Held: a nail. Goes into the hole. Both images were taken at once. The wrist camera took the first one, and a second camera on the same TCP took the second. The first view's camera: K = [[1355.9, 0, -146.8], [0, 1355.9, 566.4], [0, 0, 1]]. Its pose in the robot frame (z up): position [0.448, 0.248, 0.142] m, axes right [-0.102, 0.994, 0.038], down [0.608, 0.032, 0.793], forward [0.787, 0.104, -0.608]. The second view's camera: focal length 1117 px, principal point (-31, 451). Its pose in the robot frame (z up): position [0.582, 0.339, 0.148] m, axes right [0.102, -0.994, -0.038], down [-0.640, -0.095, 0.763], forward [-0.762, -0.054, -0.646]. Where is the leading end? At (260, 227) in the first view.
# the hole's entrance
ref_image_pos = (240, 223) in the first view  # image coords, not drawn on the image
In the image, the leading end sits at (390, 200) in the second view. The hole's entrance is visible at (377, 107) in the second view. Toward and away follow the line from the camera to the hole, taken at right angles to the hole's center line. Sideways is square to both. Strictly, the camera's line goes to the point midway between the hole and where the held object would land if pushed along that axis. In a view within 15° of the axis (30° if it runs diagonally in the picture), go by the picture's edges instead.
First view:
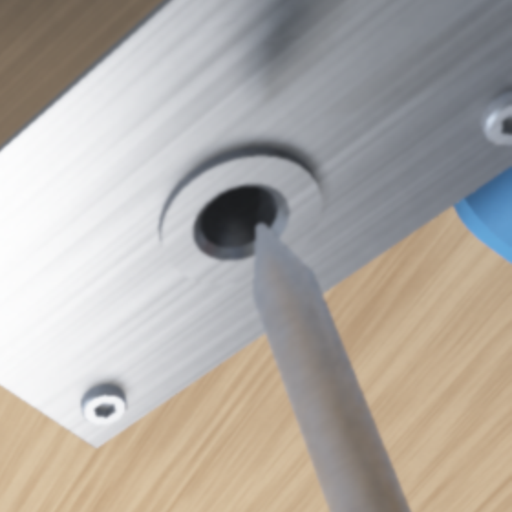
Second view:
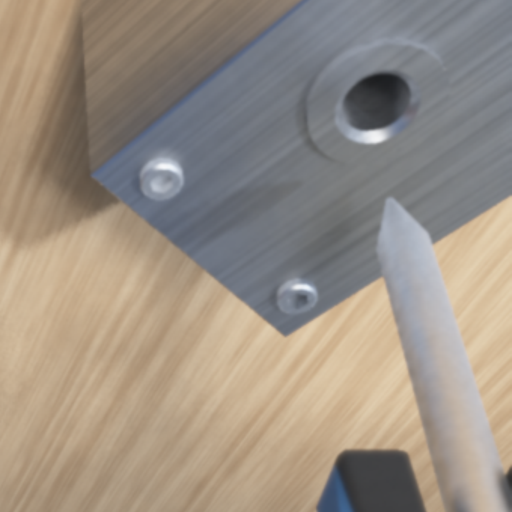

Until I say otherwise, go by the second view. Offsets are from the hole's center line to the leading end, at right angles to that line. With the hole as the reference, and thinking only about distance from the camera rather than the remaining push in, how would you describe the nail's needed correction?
Closer to the camera

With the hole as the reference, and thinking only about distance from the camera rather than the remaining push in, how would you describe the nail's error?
Further from the camera than the target

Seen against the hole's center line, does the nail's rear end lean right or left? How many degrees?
1.2° left

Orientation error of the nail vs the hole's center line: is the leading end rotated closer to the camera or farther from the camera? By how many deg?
2.3° farther

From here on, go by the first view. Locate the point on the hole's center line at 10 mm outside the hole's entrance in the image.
(265, 298)

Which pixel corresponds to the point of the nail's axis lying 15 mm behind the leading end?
(310, 357)

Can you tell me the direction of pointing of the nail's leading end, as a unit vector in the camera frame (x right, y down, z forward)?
[-0.08, -0.81, 0.59]

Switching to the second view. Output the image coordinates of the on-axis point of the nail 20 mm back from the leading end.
(428, 331)

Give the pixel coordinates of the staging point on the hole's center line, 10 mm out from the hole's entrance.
(397, 165)

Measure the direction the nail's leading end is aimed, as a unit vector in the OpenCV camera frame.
[0.08, -0.74, 0.66]

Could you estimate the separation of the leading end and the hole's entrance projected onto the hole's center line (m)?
0.008

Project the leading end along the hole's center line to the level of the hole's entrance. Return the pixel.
(375, 155)

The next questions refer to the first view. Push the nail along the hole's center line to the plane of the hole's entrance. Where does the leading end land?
(240, 168)
